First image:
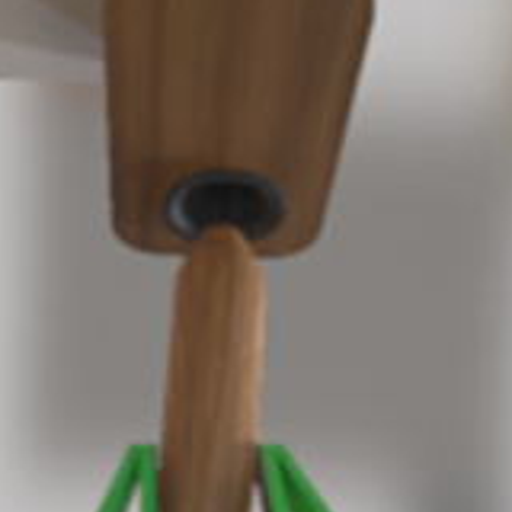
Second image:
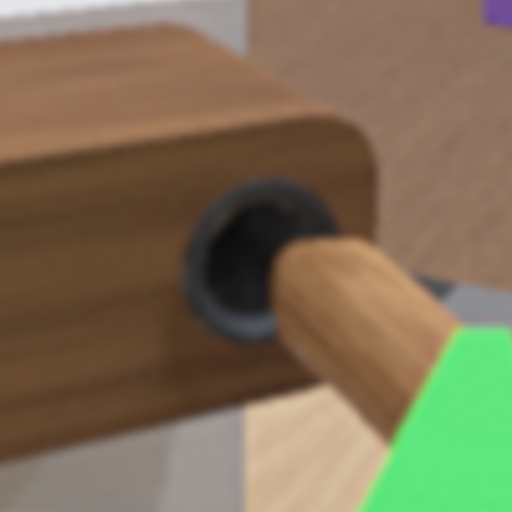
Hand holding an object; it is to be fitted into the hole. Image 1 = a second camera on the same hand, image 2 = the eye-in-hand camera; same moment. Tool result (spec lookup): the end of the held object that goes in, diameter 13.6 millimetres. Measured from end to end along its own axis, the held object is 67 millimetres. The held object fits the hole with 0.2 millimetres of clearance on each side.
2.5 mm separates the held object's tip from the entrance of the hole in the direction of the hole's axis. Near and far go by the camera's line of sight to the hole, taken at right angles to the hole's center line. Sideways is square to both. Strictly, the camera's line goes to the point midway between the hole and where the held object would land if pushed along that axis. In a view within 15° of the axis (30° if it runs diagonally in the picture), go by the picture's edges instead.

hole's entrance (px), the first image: (223, 212)
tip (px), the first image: (222, 236)
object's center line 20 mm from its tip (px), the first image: (214, 348)
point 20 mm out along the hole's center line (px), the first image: (222, 326)
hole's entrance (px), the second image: (265, 264)
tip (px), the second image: (300, 268)
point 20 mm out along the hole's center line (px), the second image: (358, 335)
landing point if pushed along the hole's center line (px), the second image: (289, 260)
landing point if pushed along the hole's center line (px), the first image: (222, 223)
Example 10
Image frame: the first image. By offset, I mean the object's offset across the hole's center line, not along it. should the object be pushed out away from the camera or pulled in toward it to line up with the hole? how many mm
pulled in toward the camera, 2.9 mm
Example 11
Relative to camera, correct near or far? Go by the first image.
Near
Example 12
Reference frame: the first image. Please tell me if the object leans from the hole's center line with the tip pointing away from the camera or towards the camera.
away
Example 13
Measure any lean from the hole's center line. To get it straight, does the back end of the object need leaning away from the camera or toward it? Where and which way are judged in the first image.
Away from the camera
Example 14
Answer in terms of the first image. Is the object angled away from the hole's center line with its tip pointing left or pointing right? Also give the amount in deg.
2° right
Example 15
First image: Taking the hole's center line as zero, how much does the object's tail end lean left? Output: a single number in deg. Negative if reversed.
2
